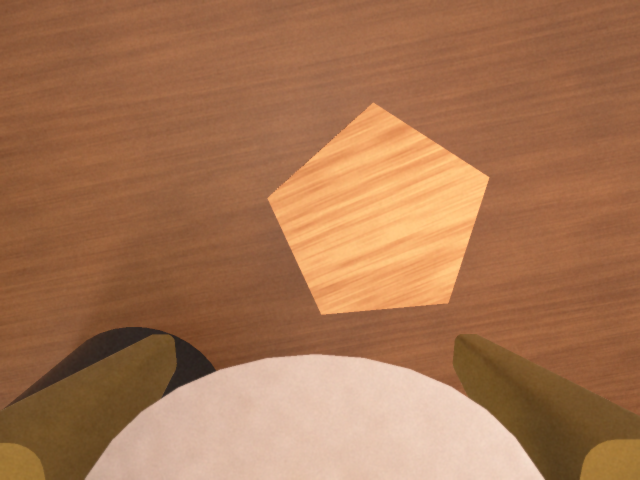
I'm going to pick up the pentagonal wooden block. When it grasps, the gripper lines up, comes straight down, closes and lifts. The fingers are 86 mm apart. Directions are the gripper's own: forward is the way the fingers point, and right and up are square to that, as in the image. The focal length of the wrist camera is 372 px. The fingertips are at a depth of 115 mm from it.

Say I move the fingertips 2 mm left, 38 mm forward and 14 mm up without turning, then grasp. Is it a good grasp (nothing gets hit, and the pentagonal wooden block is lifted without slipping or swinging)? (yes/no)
no
